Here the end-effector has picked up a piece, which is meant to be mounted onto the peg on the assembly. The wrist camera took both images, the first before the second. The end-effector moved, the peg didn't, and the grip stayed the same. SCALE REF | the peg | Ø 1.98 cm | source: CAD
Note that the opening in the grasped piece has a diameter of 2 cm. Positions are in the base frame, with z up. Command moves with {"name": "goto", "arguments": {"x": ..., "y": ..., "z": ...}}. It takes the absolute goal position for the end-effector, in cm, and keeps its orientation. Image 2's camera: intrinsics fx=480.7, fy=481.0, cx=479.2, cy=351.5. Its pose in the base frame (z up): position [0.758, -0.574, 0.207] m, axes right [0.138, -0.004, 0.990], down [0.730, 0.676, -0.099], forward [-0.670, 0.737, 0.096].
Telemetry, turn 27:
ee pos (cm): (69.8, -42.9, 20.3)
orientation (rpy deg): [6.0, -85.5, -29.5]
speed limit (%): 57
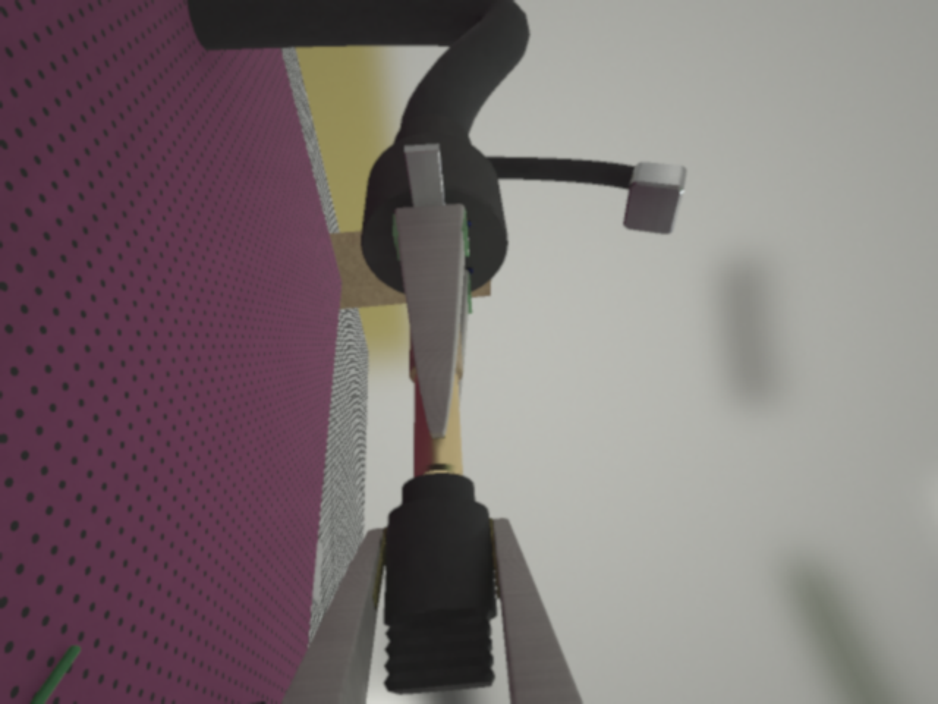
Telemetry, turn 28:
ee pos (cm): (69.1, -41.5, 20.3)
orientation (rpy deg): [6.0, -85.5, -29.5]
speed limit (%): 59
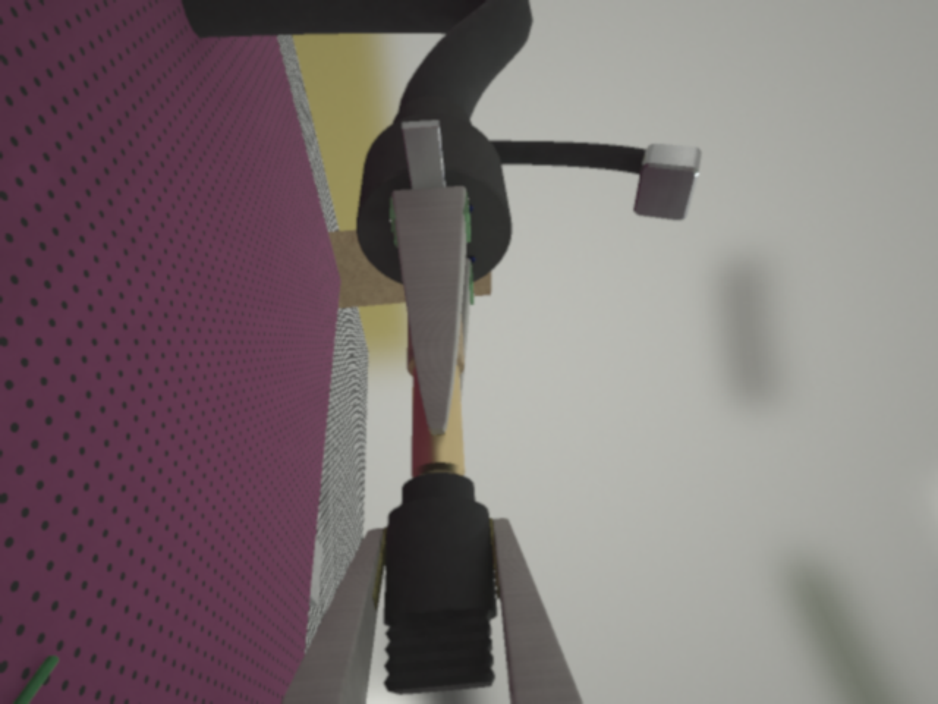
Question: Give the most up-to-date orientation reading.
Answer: [6.0, -85.5, -29.5]
